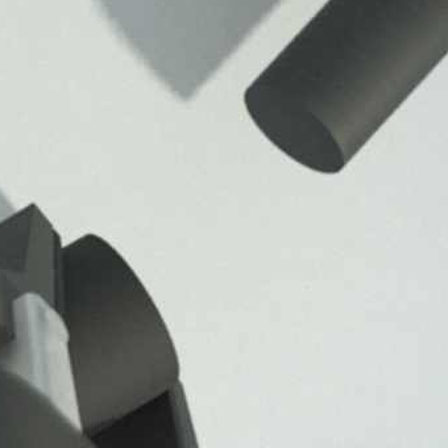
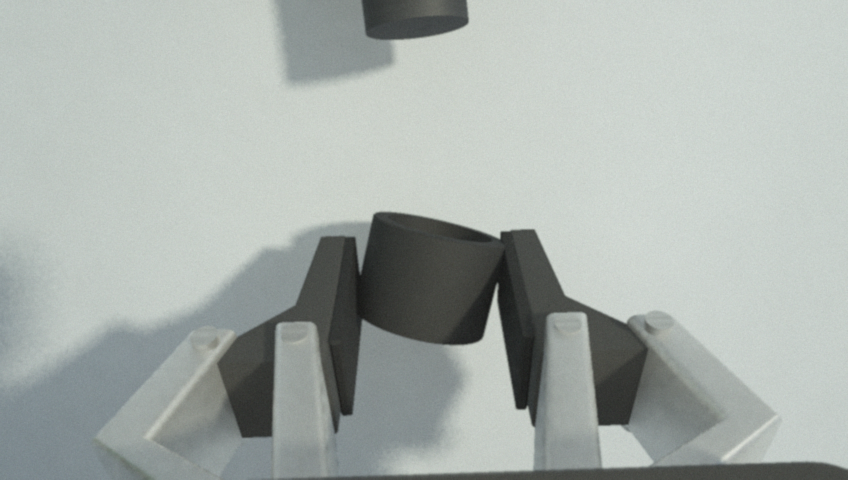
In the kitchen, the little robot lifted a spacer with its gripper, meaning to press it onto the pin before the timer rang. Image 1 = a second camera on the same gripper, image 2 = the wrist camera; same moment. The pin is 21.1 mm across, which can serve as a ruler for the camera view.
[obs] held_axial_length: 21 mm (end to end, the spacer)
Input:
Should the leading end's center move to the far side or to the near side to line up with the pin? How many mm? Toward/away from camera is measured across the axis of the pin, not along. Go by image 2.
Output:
0.3 mm to the far side
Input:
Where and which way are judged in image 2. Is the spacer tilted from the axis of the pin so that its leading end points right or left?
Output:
Right
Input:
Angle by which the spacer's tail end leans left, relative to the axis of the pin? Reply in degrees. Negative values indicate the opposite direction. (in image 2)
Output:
19
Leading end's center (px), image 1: (129, 308)
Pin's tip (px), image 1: (292, 130)
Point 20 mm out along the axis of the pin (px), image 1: (212, 217)
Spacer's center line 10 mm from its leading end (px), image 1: (78, 338)
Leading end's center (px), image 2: (440, 227)
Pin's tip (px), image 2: (417, 28)
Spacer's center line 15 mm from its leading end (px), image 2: (424, 294)
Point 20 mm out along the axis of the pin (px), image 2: (428, 128)
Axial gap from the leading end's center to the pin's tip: 40.9 mm
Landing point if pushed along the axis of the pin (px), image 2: (417, 28)
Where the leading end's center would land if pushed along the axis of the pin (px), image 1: (293, 131)
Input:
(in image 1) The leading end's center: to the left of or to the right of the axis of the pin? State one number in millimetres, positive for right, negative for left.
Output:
0.2
